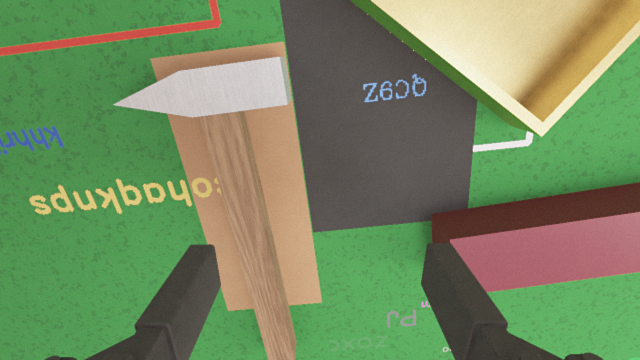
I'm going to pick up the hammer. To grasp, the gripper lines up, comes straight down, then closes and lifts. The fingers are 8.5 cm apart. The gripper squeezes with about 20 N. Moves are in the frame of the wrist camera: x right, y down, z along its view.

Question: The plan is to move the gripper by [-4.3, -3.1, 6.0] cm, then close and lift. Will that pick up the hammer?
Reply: Yes

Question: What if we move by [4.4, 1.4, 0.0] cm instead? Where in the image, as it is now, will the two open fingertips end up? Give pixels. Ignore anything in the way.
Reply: [324, 300] and [529, 299]

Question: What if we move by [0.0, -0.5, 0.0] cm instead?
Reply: [218, 254] and [423, 252]

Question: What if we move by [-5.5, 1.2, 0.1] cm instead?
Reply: [87, 293] and [290, 292]

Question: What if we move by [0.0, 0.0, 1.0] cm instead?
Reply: [226, 259] and [415, 257]

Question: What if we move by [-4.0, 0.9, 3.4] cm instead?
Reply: [164, 264] and [324, 263]

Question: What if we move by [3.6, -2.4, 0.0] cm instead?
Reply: [305, 207] and [510, 206]
